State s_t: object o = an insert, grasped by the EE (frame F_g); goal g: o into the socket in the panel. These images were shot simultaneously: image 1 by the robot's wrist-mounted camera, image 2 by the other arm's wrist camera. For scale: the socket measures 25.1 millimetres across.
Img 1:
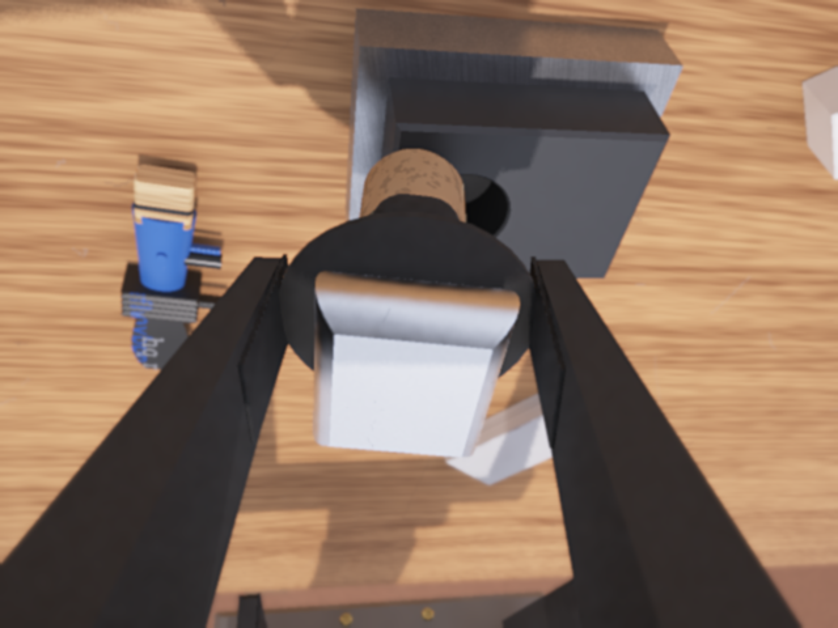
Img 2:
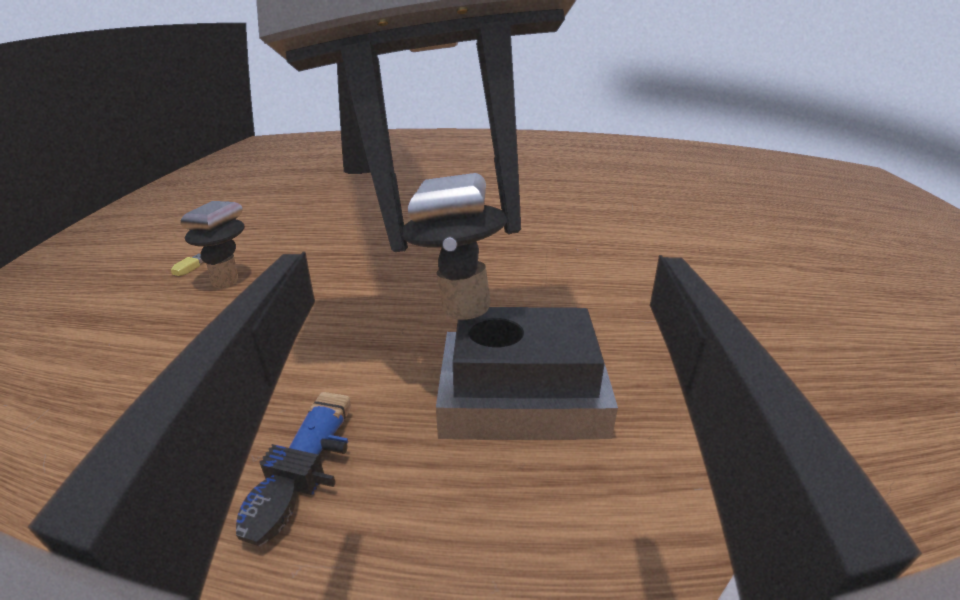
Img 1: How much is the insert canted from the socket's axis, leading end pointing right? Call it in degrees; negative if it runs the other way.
7

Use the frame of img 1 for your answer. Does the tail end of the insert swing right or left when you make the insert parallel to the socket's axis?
right

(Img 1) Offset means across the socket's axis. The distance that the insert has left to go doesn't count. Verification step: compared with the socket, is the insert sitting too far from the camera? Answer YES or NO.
NO

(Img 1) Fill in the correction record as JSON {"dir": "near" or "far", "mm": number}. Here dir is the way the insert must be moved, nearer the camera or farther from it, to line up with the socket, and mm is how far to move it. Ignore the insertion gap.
{"dir": "far", "mm": 15.8}

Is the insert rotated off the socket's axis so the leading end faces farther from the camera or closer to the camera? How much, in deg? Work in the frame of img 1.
farther, 6°

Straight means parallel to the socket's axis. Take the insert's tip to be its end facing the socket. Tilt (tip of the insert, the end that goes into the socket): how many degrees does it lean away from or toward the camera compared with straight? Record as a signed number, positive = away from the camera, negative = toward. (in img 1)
6°

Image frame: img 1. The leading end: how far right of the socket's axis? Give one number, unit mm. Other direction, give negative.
-9.6
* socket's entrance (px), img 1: (459, 216)
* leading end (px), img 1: (413, 187)
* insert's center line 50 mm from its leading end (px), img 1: (406, 346)
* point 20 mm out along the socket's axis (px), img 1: (472, 272)
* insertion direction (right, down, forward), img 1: [-0.11, -0.75, 0.65]
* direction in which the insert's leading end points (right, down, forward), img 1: [0.02, -0.70, 0.71]
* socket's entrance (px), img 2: (495, 332)
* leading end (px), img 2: (467, 309)
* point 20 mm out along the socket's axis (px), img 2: (496, 293)
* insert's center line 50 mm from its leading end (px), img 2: (451, 209)
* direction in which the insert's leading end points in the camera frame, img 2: [0.13, 0.91, 0.40]
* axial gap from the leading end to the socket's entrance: 4.7 mm
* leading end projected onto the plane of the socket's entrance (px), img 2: (467, 318)
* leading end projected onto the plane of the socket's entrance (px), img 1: (411, 174)

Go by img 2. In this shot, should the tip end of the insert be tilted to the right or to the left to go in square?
It should be tilted to the left.

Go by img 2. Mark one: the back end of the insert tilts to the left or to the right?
left
